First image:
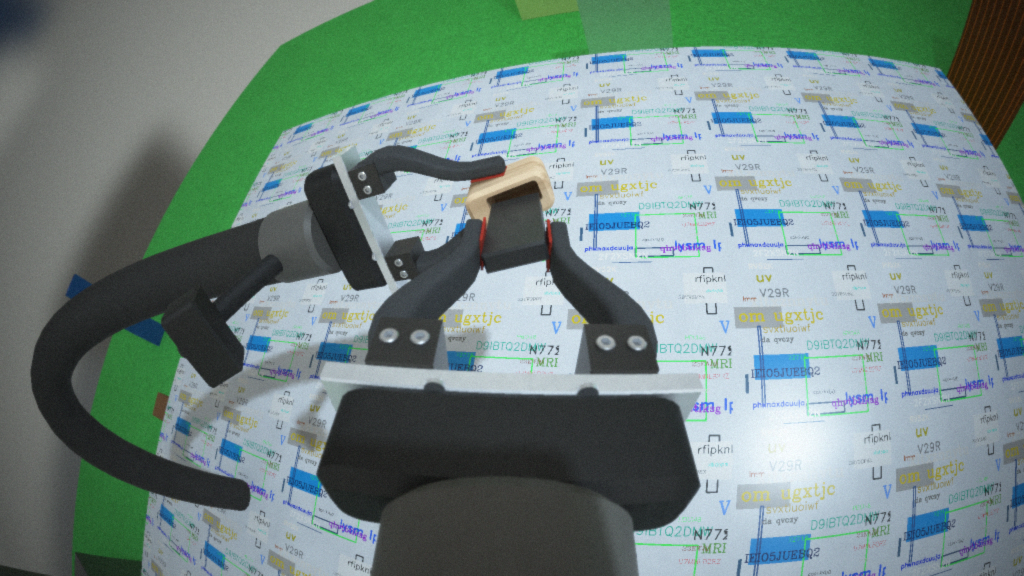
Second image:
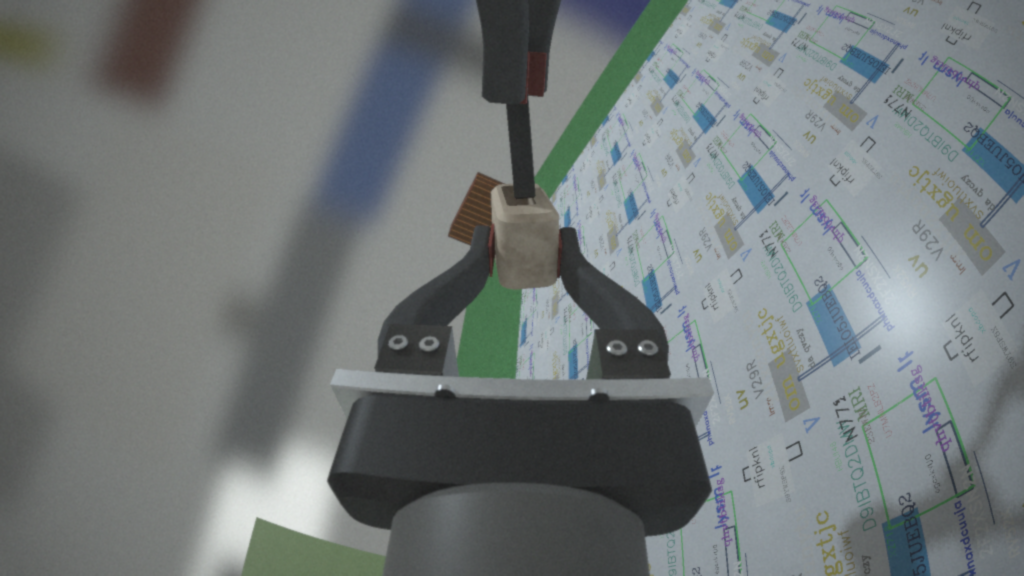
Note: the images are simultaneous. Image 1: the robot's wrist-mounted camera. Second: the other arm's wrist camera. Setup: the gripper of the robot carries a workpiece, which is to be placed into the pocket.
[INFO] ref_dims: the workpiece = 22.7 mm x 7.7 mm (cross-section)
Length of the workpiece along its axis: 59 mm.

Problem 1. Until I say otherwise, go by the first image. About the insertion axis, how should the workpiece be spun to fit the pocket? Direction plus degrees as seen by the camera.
CCW 7°
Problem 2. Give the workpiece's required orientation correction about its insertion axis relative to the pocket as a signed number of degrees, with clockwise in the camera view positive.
-7°
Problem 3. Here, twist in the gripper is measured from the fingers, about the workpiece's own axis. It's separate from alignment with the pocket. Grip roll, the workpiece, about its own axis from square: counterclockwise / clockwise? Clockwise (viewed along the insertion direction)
counterclockwise
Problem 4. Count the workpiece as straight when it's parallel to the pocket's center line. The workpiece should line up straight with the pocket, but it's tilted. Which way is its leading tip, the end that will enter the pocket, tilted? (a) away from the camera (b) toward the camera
a
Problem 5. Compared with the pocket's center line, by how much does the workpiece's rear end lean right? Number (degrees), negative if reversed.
-1
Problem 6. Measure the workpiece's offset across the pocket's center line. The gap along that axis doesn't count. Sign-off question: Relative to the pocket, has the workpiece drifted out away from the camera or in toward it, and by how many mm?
Out away from the camera, 3 mm
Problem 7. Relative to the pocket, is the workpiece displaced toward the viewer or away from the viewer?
Away from the viewer
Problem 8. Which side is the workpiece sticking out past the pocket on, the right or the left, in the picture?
right
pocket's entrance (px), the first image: [514, 198]
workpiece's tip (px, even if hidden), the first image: [516, 204]
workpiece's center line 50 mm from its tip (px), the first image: [515, 247]
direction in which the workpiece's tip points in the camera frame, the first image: [0.02, -0.49, 0.87]
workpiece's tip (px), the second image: [524, 190]
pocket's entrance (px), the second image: [517, 194]
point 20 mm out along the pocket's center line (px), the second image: [517, 143]
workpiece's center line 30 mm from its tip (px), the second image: [518, 112]
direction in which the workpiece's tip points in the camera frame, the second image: [0.09, 0.86, 0.51]
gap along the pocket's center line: 2 mm
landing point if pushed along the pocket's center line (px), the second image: [524, 194]
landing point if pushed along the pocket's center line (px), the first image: [516, 203]
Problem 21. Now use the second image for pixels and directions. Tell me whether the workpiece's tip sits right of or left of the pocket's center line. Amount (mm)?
right, 3 mm
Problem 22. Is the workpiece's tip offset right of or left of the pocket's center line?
right
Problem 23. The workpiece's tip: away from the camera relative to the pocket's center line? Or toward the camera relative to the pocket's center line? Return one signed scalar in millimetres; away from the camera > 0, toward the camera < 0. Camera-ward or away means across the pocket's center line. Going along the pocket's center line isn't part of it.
0
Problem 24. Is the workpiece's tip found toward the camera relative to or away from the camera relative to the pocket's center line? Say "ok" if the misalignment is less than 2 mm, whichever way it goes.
ok
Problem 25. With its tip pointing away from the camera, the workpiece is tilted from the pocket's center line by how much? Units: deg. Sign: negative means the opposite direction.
0
